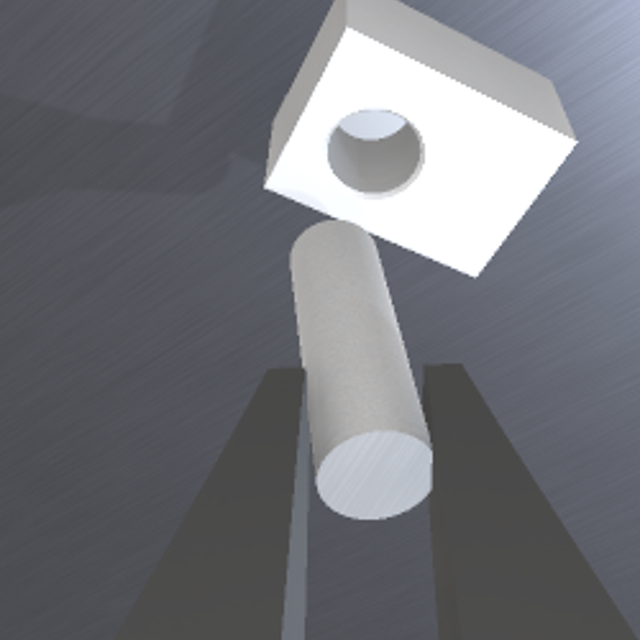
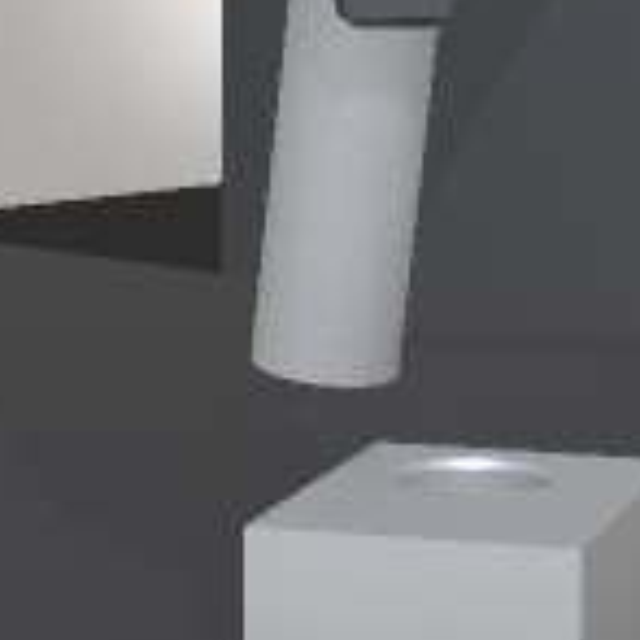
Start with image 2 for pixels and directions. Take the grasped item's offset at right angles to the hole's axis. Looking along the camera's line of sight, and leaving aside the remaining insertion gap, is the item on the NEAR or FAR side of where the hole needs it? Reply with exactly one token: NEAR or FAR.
FAR

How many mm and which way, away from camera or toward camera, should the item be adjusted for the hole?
5 mm toward the camera.

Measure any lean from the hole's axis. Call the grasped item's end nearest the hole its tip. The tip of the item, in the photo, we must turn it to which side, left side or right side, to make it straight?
right

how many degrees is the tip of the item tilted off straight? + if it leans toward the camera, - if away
-5.5°

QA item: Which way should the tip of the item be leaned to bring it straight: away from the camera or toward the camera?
The tip should be leaned 5.5° toward the camera.

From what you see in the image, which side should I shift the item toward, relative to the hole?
The right

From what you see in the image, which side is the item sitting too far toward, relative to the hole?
The left
